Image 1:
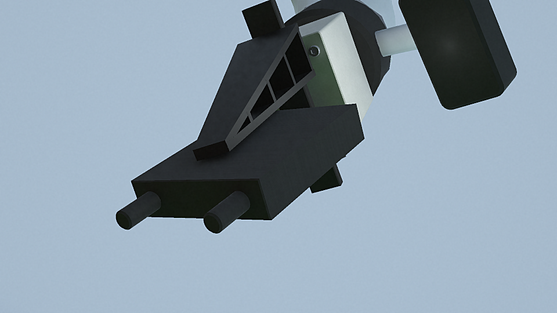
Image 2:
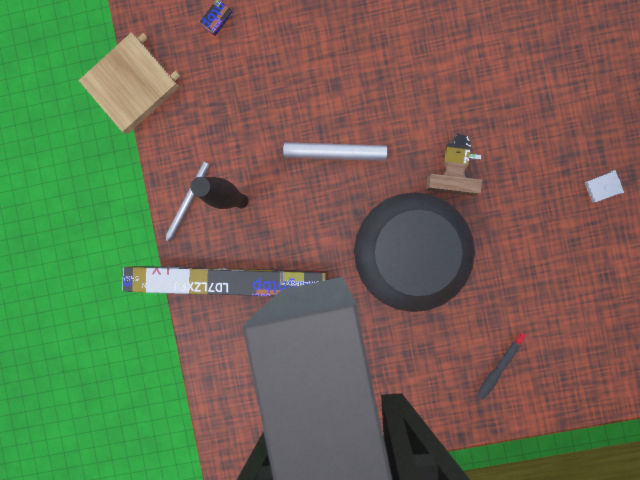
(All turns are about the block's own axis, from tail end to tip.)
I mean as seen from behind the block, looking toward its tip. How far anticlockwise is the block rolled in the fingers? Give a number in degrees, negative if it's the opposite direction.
7
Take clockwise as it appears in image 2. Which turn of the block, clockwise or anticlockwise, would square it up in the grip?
Clockwise
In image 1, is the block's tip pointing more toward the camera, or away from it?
Toward
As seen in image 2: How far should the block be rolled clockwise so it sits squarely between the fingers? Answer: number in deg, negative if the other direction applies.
7
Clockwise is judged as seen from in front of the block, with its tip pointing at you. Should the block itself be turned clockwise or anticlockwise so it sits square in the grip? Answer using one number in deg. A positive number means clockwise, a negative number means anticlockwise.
-7
